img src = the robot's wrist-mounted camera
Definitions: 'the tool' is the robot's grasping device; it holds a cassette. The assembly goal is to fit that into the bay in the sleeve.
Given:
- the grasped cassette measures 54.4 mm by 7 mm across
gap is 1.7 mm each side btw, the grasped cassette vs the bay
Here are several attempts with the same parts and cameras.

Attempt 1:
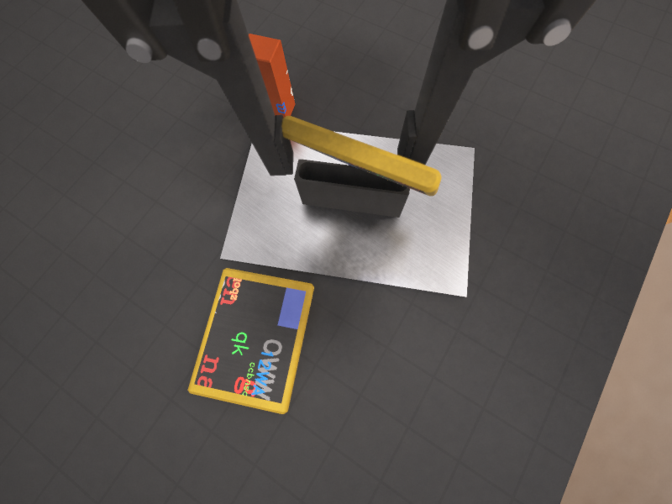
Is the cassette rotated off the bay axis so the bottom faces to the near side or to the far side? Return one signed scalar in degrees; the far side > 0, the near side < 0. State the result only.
27
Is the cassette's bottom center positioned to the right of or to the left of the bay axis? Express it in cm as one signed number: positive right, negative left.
1.7
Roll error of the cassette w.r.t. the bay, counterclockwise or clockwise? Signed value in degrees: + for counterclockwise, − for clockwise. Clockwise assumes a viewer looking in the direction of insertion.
-17
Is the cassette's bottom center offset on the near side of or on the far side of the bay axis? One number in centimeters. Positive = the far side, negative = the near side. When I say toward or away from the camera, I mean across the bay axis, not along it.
0.3
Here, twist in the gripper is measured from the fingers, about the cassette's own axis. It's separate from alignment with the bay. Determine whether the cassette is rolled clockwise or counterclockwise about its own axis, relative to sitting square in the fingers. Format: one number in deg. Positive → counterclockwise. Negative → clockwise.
-23
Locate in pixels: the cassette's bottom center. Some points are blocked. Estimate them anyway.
(386, 172)
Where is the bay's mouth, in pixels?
(352, 176)
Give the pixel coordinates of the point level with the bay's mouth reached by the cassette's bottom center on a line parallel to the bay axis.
(386, 174)

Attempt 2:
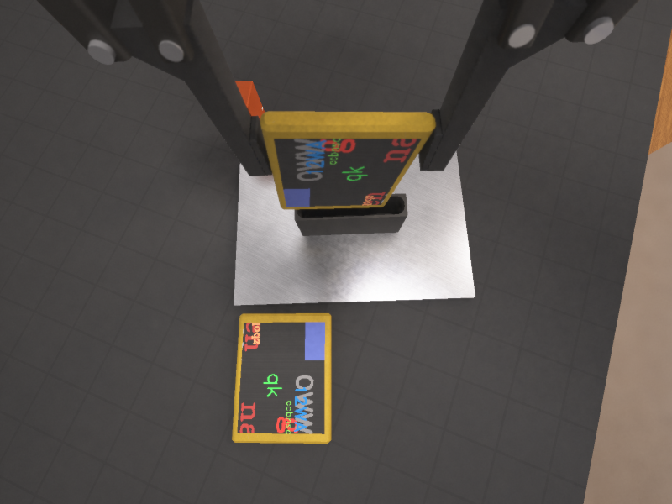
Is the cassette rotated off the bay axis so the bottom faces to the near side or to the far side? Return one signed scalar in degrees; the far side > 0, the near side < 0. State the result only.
0
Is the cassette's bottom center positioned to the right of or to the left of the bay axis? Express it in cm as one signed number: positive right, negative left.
-0.9
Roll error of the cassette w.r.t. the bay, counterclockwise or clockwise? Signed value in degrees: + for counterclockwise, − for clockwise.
2
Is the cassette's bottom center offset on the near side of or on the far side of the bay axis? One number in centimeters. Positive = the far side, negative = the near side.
0.0
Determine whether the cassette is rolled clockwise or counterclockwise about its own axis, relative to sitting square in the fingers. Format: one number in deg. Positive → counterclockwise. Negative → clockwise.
3
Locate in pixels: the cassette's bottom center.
(333, 203)
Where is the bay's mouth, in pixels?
(350, 207)
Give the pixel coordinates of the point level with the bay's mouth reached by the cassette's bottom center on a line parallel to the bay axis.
(333, 207)
